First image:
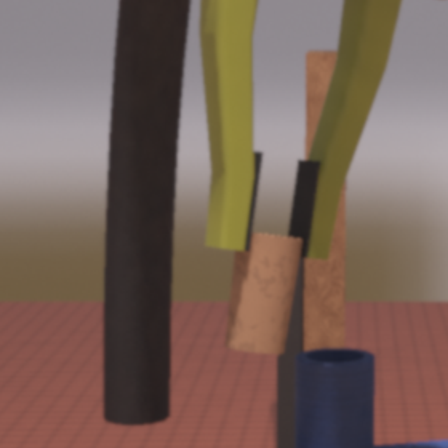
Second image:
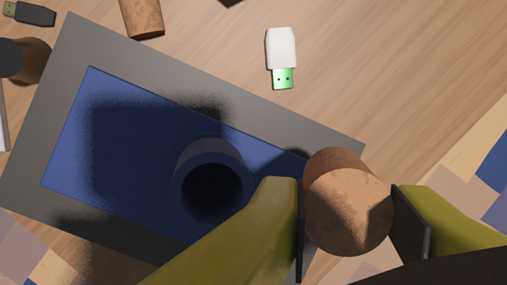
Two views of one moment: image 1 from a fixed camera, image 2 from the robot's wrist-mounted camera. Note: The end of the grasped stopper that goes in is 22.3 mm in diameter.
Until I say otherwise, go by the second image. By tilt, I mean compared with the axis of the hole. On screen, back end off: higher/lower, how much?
Lower, 1.8°
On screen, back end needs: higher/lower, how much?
Higher, 1.8°
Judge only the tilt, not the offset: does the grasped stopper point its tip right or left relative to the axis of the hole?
right
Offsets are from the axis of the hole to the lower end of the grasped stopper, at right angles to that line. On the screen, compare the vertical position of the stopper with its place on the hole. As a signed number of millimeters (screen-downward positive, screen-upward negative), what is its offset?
-7.1 mm
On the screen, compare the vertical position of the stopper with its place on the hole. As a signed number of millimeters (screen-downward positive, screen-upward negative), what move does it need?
+7.1 mm
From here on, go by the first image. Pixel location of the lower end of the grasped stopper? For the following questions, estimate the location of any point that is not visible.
(254,349)
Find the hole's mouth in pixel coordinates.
(335,355)
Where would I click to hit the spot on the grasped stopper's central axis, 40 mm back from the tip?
(269,238)
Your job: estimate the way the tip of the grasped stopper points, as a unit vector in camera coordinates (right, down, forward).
[-0.13, 0.99, -0.07]
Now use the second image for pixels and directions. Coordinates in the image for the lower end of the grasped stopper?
(334,176)
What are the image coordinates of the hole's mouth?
(212,194)
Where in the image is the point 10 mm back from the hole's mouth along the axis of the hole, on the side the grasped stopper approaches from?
(213,201)
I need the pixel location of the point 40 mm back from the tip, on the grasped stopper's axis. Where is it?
(346,211)
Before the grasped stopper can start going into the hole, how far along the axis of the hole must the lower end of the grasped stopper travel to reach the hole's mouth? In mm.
8.9 mm
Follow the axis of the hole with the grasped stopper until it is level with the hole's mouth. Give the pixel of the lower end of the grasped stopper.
(328,172)
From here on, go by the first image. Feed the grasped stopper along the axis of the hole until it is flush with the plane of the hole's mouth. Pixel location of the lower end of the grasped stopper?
(254,374)
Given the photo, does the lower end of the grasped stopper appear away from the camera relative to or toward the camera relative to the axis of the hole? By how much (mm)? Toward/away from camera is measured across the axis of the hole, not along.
toward, 29.1 mm
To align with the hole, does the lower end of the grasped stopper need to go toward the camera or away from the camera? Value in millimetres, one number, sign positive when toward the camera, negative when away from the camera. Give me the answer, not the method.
-29.1
